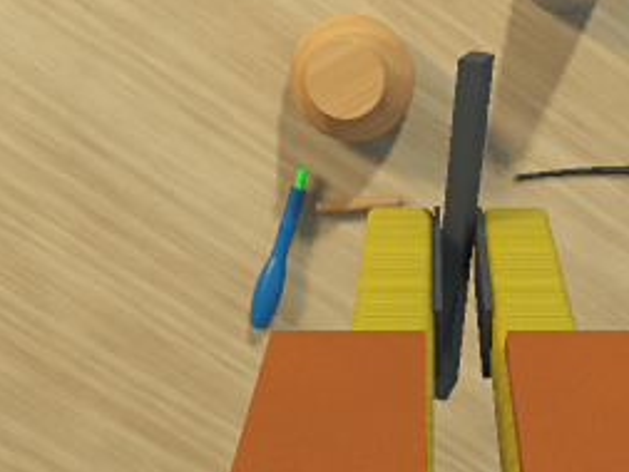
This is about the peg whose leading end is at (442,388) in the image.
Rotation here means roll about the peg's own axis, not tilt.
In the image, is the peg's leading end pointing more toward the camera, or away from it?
away
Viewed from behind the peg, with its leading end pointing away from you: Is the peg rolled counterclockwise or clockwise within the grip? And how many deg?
clockwise, 18.1 degrees
